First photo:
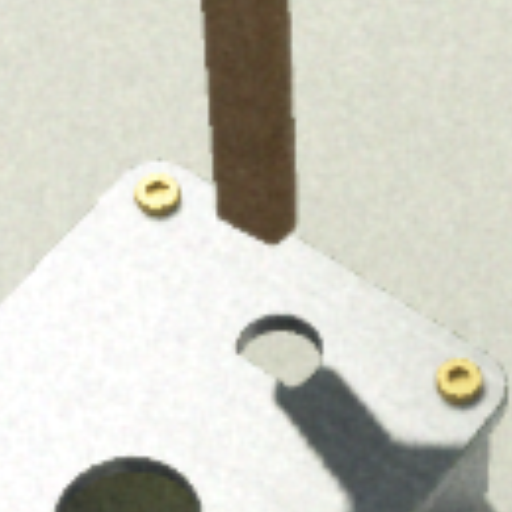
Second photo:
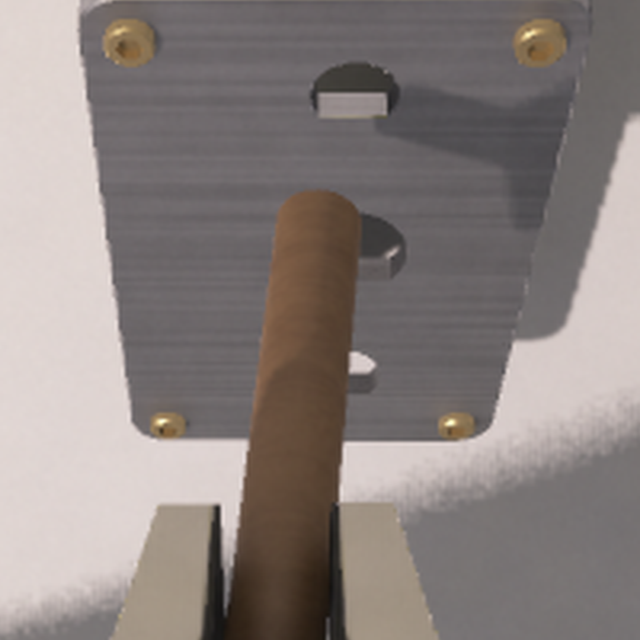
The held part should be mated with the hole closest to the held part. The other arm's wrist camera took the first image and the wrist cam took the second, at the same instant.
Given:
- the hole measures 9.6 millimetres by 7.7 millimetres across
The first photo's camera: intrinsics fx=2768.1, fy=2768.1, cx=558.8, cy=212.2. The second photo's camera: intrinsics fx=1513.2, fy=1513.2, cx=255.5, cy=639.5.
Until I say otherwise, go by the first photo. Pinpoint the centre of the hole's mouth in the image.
[279, 350]

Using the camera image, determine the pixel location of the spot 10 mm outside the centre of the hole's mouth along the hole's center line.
[276, 303]

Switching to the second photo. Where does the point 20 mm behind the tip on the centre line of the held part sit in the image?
[303, 367]

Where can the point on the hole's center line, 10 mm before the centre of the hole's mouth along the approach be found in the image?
[356, 168]

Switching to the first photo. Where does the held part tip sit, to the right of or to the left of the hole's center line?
Left

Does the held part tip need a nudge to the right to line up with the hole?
Yes

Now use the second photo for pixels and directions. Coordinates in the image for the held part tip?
[319, 221]

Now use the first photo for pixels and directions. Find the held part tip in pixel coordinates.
[257, 219]

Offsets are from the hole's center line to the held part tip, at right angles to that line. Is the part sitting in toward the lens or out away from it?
out

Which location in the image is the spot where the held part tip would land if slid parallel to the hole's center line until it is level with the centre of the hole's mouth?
[263, 315]

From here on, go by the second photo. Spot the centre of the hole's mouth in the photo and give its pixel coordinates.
[354, 97]

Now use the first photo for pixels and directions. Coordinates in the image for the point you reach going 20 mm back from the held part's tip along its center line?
[250, 87]

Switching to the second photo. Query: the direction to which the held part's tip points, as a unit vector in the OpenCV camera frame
[0.10, -0.85, 0.52]

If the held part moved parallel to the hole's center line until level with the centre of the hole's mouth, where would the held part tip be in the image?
[316, 79]

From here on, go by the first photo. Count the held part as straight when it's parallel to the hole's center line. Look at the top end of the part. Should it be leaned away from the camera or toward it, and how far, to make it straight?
Toward the camera, 9 degrees
